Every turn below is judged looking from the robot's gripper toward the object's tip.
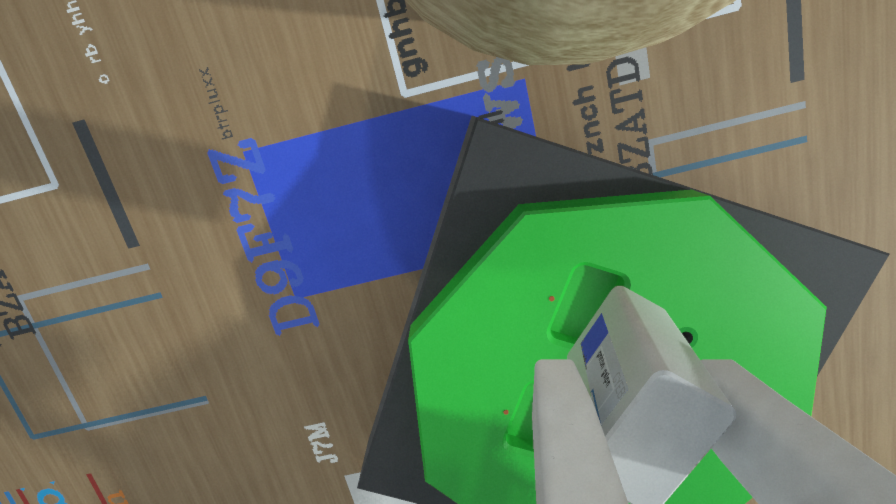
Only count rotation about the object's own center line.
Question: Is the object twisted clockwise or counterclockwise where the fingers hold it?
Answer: Clockwise
